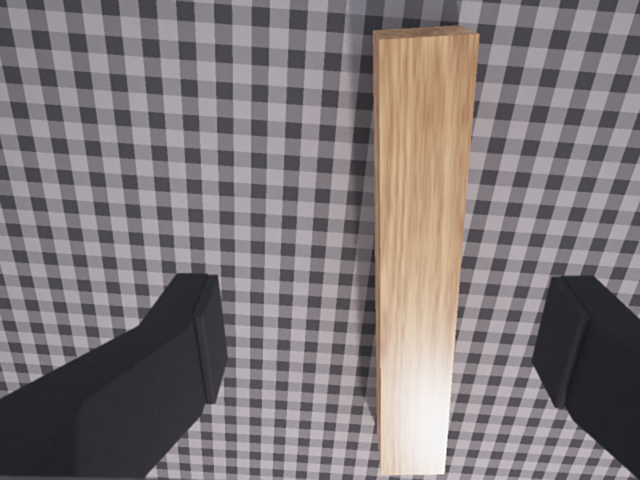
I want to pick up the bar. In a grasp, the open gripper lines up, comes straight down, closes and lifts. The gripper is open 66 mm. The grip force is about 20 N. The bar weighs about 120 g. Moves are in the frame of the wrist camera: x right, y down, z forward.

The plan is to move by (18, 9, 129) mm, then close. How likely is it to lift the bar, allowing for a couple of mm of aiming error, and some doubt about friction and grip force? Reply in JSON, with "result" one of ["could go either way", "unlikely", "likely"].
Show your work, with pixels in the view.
Open fingertips: (314, 294) and (458, 295)
Their height above the table: 10 mm
Way in: clear.
The fingers overlap it by 20 mm from their tips.
Width at the pads: 32 mm
Once gripped, the pads press on it head-on.
Weight: about 120 g
Center of mass: (413, 286), 8 mm horizontally from the middle of where it's gripped
The pads can hold that.
Answer: {"result": "likely"}
